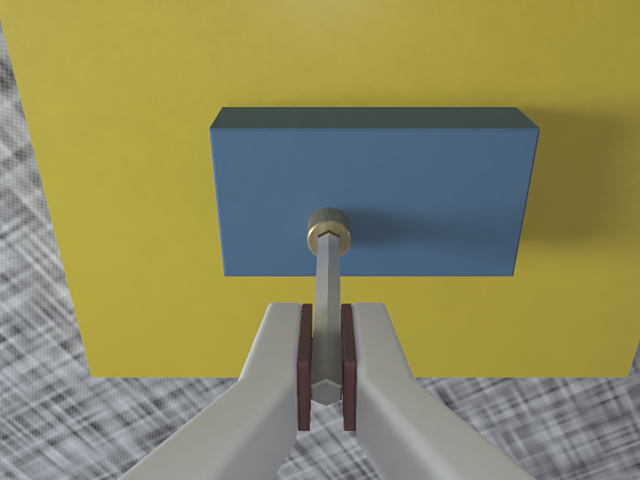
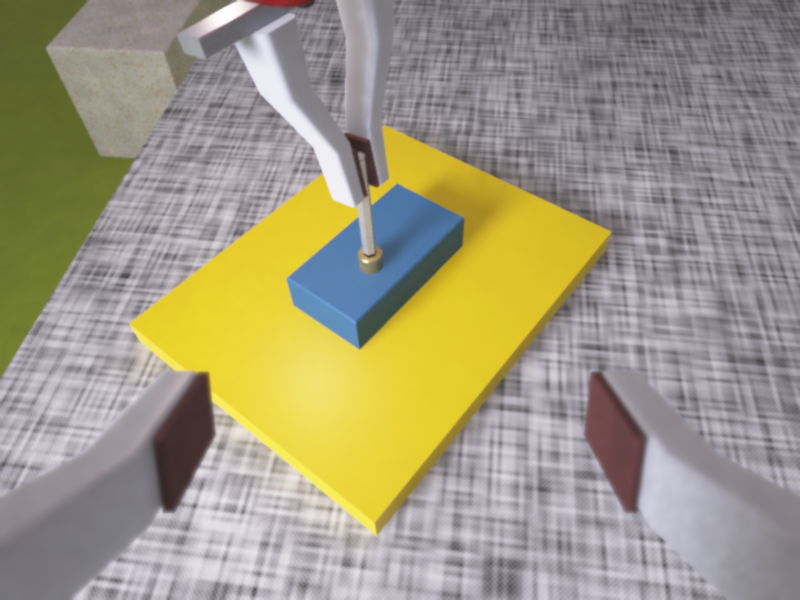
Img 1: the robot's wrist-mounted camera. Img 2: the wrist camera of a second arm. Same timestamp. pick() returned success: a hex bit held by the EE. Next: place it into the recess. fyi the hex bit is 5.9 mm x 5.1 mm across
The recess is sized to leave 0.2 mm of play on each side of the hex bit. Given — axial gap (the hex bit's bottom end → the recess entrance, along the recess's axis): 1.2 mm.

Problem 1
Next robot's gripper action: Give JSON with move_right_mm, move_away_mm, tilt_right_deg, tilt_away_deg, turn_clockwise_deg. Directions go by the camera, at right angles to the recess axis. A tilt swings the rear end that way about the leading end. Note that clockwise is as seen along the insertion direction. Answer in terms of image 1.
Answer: {"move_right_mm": 0.1, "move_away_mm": 0.1, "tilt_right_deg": 1, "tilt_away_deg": 0, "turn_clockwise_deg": 0}
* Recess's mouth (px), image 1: (329,241)
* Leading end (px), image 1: (328,242)
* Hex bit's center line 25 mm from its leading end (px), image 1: (327,301)
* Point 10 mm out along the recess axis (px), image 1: (329,261)
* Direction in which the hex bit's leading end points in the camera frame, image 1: [0.01, -0.47, 0.88]
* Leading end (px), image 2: (369,250)
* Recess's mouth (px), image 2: (370,252)
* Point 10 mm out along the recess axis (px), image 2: (368,236)
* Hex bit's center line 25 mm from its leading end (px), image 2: (364,208)
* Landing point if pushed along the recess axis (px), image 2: (369,252)
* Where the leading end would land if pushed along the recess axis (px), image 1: (328,240)

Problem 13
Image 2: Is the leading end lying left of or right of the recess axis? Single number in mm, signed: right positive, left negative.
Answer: -0.1
